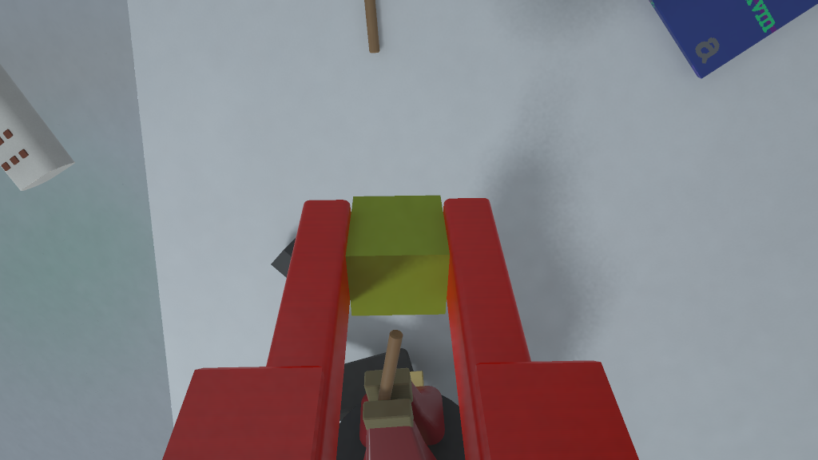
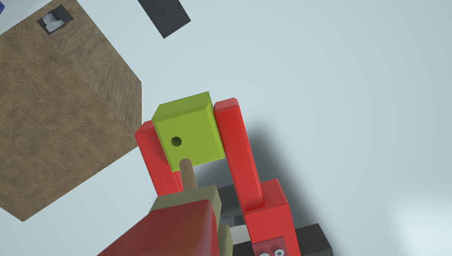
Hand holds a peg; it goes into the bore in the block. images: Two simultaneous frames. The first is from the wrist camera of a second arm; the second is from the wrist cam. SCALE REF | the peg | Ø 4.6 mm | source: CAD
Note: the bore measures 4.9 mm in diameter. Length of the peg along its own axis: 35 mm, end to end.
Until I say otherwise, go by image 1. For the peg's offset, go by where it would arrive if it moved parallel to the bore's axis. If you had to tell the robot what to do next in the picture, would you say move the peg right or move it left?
I'd say move it right.

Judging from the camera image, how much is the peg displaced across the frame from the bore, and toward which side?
6 mm toward the left

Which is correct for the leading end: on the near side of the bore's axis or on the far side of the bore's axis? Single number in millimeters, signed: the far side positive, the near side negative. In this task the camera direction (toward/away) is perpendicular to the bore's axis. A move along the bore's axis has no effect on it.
+1

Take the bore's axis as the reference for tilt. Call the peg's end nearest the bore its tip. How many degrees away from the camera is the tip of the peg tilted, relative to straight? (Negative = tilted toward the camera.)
8°

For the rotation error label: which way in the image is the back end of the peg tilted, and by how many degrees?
Left, 9°

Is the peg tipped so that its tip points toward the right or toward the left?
Its tip points toward the right.
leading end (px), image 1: [396, 333]
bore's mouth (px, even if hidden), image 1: [416, 281]
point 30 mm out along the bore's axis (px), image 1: [415, 346]
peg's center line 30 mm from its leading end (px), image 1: [384, 394]
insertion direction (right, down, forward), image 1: [0.00, -0.80, -0.60]
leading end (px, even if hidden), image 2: [185, 162]
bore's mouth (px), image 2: [176, 141]
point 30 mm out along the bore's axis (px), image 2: [166, 177]
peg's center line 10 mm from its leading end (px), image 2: [188, 179]
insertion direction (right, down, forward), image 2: [-0.07, -0.36, 0.93]
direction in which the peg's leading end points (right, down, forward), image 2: [-0.25, -0.43, 0.87]
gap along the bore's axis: 24 mm
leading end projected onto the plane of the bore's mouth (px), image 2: [189, 136]
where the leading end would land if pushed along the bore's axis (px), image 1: [395, 280]

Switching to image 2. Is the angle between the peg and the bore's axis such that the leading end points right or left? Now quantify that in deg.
left, 11°
